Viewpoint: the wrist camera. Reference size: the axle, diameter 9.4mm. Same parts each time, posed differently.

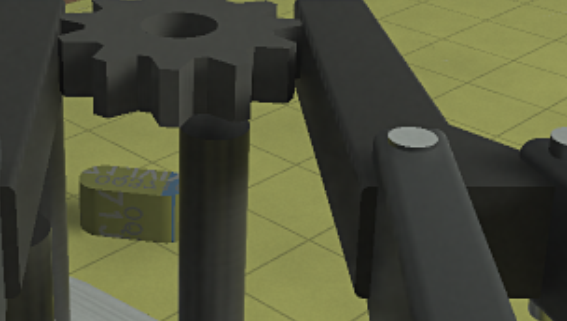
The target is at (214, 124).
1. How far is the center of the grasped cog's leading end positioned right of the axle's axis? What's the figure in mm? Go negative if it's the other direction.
-4.8
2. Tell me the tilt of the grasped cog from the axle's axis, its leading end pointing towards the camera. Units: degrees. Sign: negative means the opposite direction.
+1
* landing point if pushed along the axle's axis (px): (178, 123)
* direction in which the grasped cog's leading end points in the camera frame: [0.00, 0.94, 0.35]

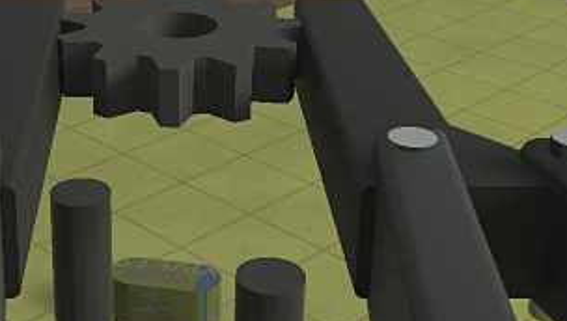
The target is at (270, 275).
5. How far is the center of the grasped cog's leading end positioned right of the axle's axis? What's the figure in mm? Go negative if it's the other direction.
-12.7
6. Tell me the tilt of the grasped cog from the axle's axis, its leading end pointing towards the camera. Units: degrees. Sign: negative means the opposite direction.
0
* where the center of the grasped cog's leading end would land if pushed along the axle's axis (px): (177, 250)
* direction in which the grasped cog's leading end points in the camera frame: [0.00, 0.94, 0.35]

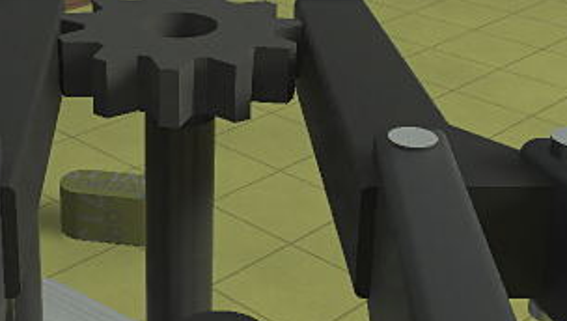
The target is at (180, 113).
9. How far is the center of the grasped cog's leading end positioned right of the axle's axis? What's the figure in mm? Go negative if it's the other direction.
-0.2
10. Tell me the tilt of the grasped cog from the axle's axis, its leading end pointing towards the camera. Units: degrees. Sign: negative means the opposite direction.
0
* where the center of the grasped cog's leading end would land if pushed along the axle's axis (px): (178, 113)
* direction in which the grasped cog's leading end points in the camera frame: [0.00, 0.94, 0.35]

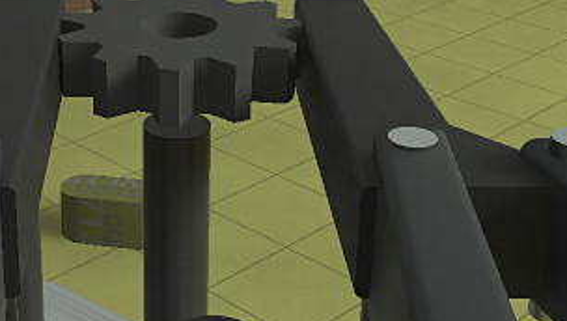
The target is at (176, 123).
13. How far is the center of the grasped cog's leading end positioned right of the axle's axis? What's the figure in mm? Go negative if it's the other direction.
+0.3
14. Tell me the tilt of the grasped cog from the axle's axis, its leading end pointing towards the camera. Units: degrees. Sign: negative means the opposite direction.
0
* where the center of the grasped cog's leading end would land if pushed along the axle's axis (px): (178, 138)
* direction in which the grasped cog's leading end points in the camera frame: [0.00, 0.94, 0.35]
